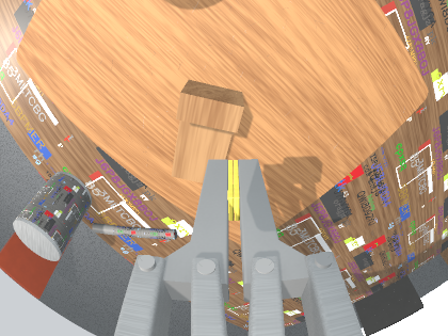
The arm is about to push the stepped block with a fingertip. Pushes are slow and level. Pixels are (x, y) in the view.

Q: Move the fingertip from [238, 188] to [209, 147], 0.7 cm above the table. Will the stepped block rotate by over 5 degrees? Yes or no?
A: Yes
